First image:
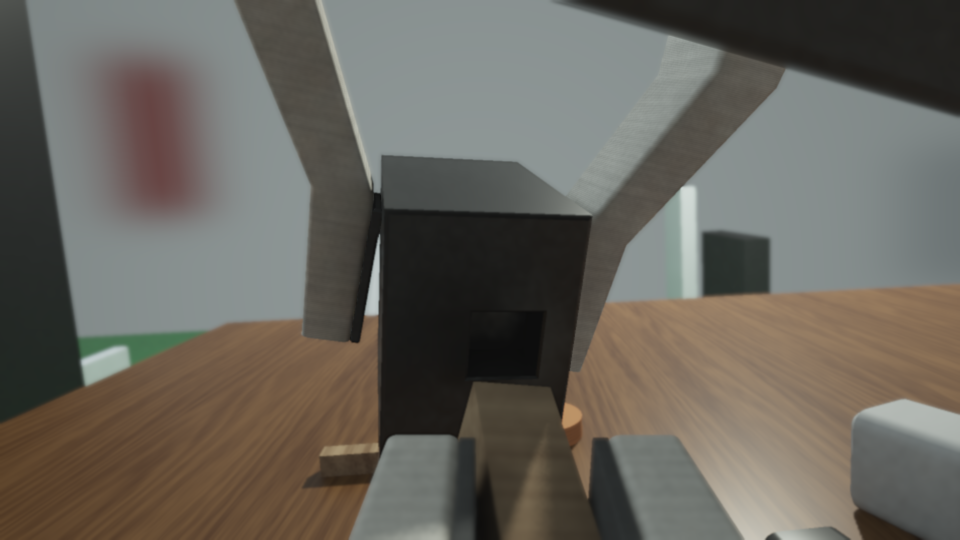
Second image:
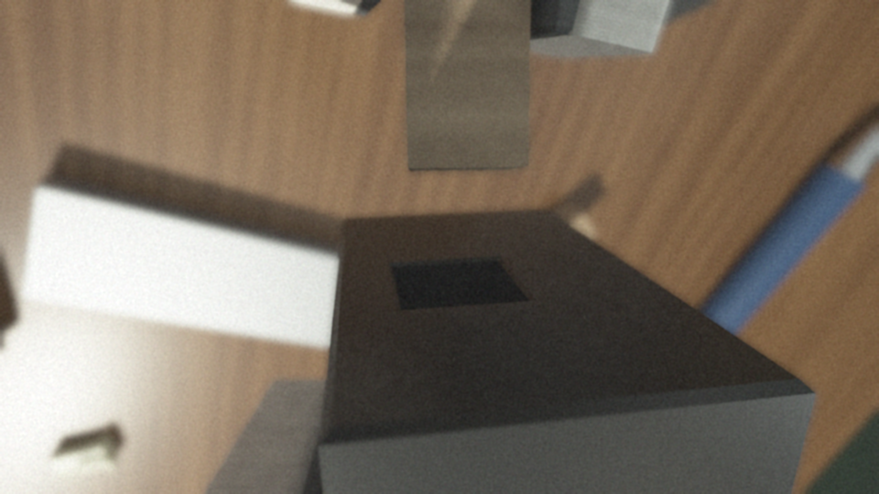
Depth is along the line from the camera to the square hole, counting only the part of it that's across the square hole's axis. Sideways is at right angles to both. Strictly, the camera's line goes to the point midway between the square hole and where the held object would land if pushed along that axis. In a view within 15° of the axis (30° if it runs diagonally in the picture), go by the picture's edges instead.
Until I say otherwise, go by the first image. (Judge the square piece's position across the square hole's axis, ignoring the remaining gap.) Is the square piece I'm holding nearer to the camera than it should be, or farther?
It's farther than it should be.
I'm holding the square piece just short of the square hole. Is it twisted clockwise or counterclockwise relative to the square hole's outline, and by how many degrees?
Clockwise, 6.1 degrees.
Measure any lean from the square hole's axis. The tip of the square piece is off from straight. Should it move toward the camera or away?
away
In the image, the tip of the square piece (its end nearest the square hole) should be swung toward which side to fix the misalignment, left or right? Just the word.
left
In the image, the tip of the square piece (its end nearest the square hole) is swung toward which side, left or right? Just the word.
right
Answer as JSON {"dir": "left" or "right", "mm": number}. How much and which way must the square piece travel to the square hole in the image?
{"dir": "right", "mm": 3.7}
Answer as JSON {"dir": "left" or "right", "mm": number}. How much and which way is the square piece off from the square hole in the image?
{"dir": "left", "mm": 3.7}
